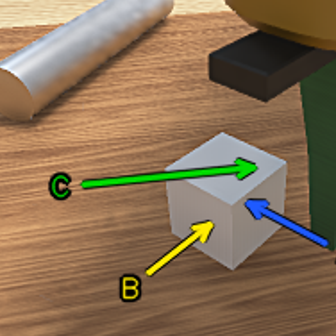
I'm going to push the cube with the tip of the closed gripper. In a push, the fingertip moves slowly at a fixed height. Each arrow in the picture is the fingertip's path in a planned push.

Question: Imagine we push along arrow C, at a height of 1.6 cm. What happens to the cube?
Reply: It slides, and turns clockwise by about 35° (seen from above).
